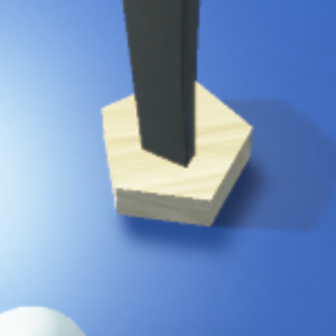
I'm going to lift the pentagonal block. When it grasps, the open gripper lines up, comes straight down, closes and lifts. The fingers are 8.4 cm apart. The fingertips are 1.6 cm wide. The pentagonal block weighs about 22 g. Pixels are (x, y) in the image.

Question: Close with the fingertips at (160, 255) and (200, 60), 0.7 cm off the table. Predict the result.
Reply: It's held firmly, and lifts cleanly.
